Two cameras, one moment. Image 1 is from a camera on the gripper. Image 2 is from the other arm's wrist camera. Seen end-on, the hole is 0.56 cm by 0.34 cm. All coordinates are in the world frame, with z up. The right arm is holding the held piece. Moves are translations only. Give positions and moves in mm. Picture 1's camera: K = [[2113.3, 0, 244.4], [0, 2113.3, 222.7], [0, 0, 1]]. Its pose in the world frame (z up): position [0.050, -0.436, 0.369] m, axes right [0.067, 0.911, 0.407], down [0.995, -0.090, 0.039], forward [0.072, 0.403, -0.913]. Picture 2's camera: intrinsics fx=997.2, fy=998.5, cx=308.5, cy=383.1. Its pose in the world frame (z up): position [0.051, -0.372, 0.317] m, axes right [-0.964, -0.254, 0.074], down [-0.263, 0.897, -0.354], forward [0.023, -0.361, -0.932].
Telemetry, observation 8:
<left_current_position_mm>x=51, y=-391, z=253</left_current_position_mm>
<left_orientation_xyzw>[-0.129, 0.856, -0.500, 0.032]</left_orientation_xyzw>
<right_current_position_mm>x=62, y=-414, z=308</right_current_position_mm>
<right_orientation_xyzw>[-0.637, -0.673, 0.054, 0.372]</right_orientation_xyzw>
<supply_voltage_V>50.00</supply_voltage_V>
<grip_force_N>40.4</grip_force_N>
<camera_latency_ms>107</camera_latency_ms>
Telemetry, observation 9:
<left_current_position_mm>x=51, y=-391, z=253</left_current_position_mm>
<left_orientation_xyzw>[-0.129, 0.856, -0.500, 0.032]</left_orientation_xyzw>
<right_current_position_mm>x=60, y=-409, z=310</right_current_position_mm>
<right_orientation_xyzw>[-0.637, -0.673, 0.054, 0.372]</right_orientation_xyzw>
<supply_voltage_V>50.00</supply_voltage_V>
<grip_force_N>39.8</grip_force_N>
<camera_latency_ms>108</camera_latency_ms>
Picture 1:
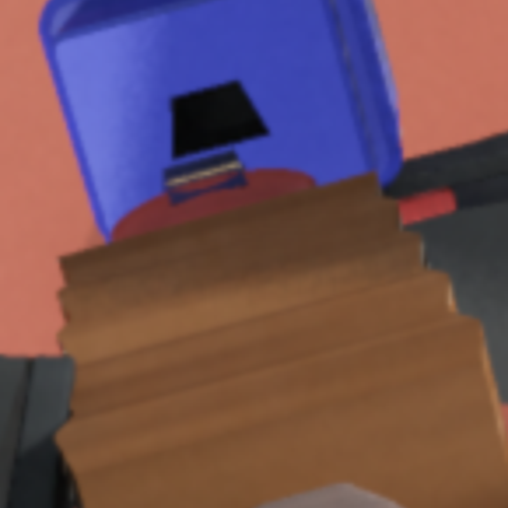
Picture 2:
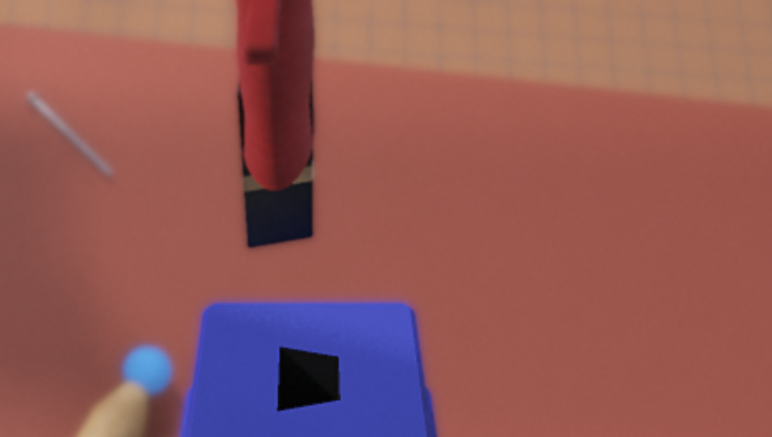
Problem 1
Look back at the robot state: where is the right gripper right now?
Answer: x=60, y=-409, z=310
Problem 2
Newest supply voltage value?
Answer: 50.00 V
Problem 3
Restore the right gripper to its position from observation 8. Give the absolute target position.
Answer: x=62, y=-414, z=308
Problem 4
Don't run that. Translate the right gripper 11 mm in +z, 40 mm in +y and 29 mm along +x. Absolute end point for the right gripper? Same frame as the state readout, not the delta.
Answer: x=89, y=-369, z=321
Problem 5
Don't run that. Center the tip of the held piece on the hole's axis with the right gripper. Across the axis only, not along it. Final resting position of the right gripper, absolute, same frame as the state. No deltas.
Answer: x=59, y=-409, z=310
